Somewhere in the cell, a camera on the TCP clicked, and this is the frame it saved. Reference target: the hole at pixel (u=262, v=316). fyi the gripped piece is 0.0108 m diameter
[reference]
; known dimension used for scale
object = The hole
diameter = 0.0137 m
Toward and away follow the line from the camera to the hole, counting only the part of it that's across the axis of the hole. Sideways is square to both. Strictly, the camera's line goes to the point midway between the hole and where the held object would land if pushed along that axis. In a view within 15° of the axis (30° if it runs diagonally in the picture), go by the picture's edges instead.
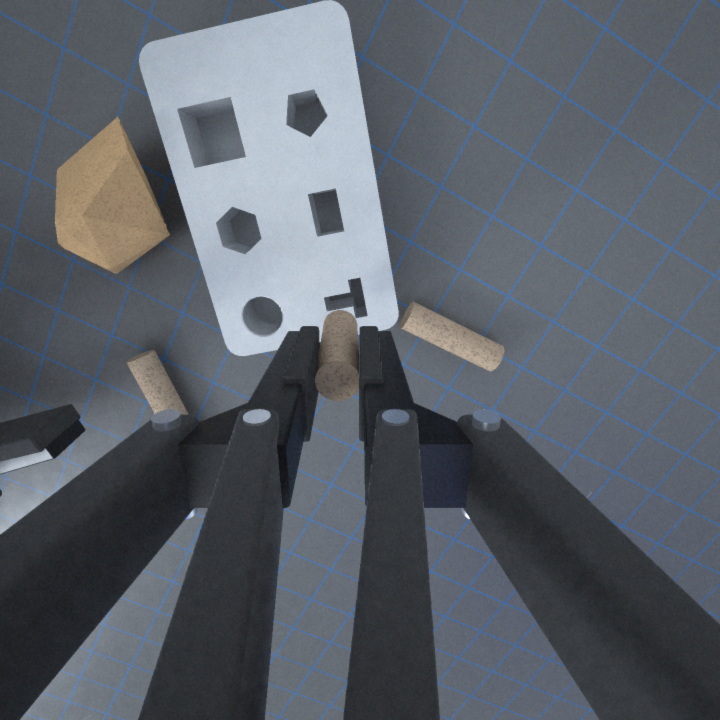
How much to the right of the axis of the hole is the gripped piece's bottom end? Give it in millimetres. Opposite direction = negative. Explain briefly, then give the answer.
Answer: Tip at (340, 326), hole at (262, 316)
Gap along the axis ≈ 11.1 mm
Pushed straight in, it lands at (341, 317)
Its miss has a component of 71.5 px to the right
Scale that way ≈ 2.97 px/mm
Offset = 71.5 / 2.97 = 24.1 mm
Final answer: 24.1
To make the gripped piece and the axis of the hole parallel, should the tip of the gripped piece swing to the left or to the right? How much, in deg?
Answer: 3° right
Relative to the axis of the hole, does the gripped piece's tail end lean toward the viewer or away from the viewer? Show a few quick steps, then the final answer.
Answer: Tip at (340, 326)
30 mm back along its center line: (338, 366)
If it were straight, that would be at (335, 357)
The difference has a component of 6.7 px away from the viewer
At about 3.71 px/mm, that's 6.7 / 3.71 = 1.8 mm
Its tail end leans asin(1.8 / 30) = 3° that way, so its tip points toward the viewer
Final answer: away
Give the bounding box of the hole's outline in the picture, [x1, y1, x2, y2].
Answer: [242, 296, 282, 335]
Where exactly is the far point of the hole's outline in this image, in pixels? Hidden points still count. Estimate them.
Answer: (254, 333)
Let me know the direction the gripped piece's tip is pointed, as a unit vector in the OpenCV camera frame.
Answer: [-0.02, -0.41, 0.91]
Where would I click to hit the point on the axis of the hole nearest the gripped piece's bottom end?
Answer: (255, 325)
